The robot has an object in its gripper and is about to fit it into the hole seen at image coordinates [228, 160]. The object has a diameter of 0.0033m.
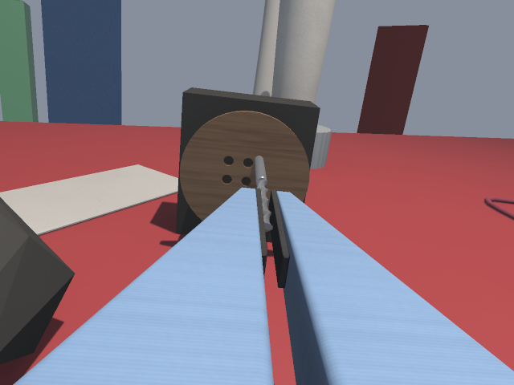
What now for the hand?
Move the object 11 mm left. Then guide it straight in.
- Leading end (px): x=259, y=159
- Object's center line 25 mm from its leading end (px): x=261, y=181
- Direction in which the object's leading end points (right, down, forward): [-0.03, -0.33, 0.94]
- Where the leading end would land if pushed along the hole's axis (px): x=258, y=159
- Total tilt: 0°
